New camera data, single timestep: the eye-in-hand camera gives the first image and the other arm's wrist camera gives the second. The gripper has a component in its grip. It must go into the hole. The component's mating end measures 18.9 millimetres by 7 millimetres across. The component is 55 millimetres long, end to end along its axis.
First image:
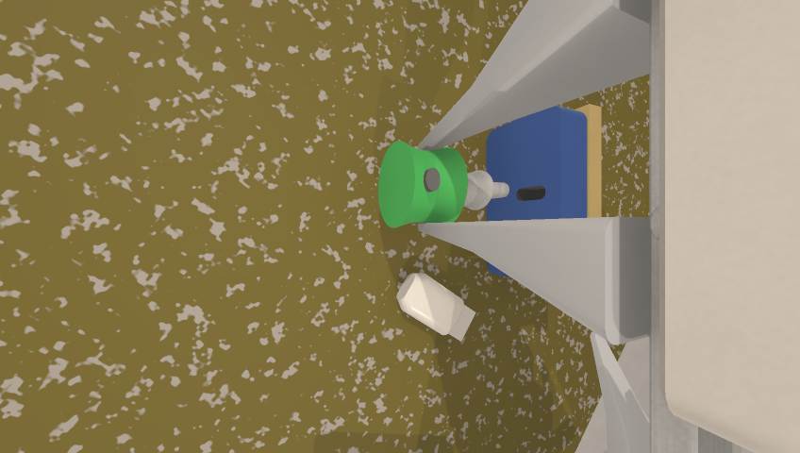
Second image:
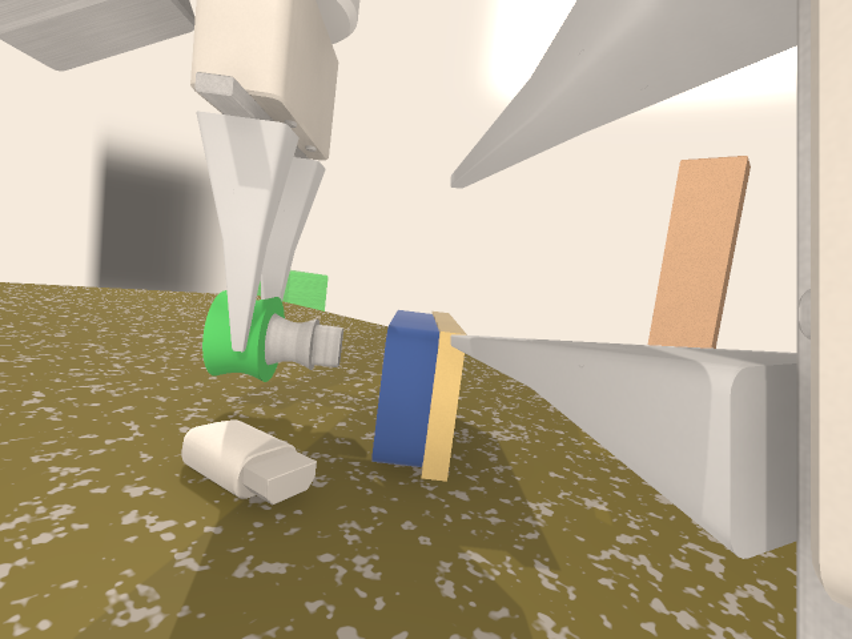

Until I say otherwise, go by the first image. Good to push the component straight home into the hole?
Yes. It's lined up and straight, so guide it straight in.
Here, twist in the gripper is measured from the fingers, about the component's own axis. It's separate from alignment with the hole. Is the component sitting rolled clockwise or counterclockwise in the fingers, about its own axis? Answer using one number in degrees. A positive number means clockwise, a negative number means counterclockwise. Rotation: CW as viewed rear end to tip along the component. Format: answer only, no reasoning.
0.0
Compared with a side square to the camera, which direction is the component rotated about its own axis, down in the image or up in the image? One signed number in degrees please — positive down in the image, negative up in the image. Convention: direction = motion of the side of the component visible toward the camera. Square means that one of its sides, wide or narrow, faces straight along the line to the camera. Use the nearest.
-8.7
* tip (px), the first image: (495, 191)
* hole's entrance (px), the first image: (530, 193)
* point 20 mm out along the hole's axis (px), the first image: (500, 191)
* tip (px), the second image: (340, 347)
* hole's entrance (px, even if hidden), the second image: (389, 353)
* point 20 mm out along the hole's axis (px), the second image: (347, 348)
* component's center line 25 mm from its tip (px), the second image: (286, 341)
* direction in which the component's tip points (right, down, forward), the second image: [0.99, 0.12, 0.02]
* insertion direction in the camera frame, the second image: [0.99, 0.12, 0.02]
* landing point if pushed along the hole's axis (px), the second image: (389, 353)
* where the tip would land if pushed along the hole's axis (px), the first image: (530, 193)
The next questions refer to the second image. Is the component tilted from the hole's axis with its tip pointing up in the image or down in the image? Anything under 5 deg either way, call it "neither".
neither
